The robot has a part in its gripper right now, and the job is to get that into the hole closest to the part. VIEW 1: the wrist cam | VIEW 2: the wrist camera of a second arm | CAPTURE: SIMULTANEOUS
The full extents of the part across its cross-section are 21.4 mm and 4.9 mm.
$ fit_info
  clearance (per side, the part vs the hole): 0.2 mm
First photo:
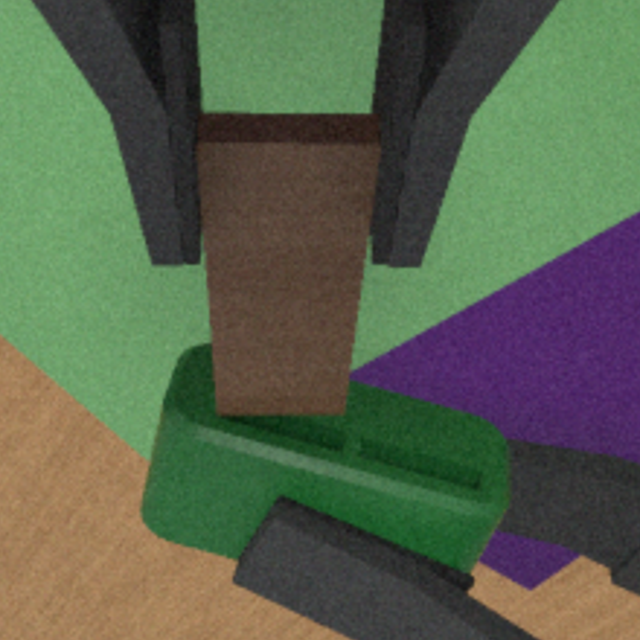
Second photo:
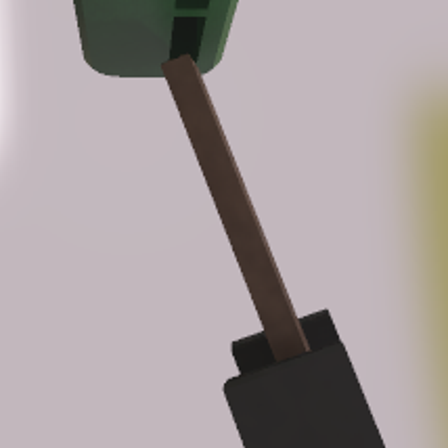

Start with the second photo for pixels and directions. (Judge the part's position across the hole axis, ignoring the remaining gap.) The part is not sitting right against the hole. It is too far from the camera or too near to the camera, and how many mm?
Too far from the camera, by 2 mm.
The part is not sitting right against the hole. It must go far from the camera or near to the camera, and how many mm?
Near to the camera, by 2 mm.
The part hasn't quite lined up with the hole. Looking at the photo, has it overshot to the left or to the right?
It has overshot to the left.
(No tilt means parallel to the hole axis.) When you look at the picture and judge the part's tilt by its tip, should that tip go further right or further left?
The tip should go further right.
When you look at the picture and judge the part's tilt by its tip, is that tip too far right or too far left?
The tip is too far left.
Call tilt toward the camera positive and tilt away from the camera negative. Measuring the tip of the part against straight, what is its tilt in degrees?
+11°
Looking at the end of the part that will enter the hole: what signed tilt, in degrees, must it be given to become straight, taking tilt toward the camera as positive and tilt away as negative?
-11°
